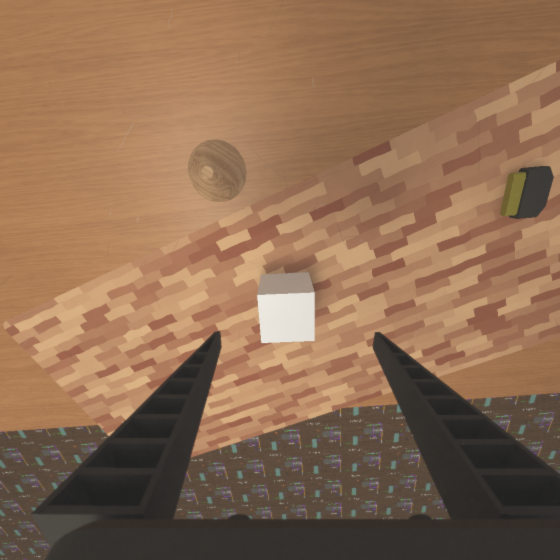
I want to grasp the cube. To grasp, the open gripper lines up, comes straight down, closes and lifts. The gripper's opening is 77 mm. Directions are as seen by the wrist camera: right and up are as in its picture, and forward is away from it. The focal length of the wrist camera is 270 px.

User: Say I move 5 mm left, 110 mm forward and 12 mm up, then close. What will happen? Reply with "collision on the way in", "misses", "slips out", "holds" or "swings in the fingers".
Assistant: holds

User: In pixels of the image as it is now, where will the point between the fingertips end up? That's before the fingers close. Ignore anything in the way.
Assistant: [283, 299]

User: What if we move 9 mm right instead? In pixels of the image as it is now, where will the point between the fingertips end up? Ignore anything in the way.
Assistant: [315, 339]

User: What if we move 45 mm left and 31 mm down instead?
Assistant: [208, 401]

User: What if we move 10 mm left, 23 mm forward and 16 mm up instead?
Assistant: [278, 303]

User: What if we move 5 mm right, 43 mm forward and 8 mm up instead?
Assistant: [300, 313]
